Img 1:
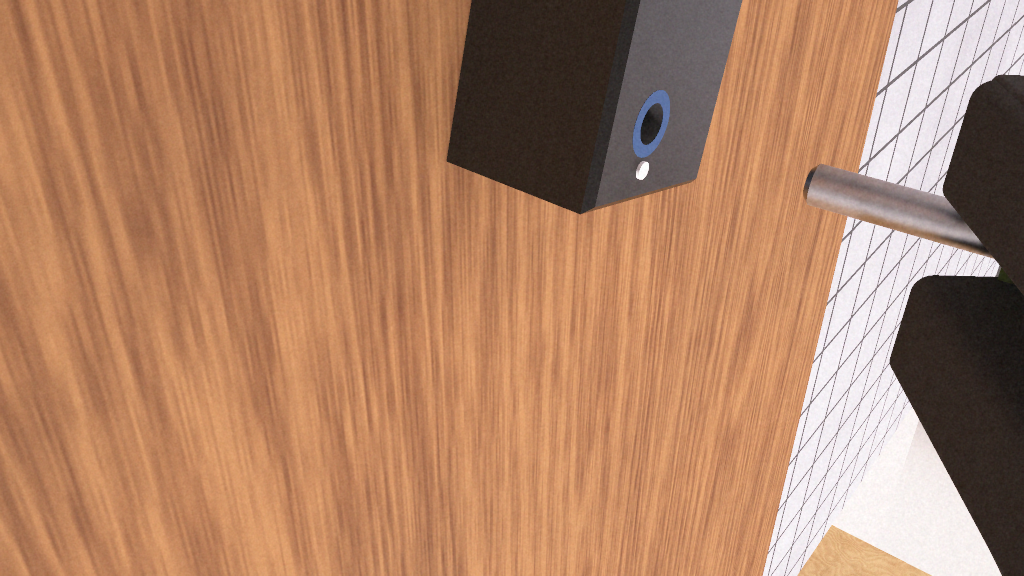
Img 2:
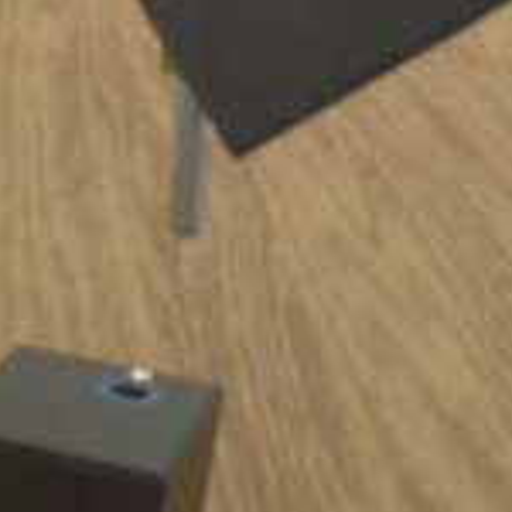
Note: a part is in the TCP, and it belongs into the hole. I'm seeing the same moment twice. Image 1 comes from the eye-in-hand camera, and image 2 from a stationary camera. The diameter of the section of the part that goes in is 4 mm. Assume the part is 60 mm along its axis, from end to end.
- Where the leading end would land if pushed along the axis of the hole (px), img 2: (161, 399)

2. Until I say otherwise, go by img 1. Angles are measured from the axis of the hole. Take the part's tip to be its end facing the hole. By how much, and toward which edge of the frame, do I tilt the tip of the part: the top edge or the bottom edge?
2.6° toward the top edge
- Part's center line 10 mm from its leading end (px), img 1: (917, 213)

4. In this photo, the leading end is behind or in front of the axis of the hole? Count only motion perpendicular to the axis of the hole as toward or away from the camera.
In front
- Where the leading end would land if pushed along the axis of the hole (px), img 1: (635, 125)
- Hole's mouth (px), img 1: (651, 124)
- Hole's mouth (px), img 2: (130, 391)

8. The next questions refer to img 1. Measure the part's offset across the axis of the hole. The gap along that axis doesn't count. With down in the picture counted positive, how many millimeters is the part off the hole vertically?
1 mm

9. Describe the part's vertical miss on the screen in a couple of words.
Too far down
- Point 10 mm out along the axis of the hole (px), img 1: (736, 151)

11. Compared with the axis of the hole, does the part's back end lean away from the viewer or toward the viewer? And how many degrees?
Away, 5.4°

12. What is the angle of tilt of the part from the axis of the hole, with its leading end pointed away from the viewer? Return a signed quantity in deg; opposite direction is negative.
-5.4
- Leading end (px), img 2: (187, 235)
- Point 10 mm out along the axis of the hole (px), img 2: (142, 308)
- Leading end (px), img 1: (808, 182)
